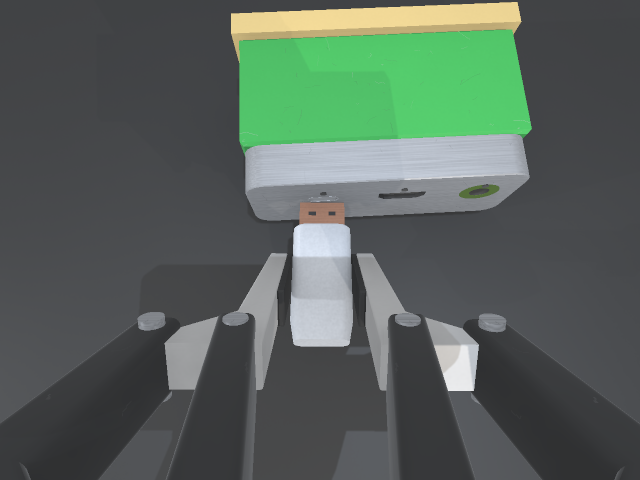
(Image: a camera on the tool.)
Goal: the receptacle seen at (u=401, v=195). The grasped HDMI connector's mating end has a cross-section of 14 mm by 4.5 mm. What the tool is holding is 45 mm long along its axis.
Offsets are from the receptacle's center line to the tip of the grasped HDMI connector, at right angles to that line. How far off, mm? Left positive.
25.4 mm
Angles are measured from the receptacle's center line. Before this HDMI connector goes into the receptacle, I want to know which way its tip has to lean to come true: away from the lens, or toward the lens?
Toward the lens
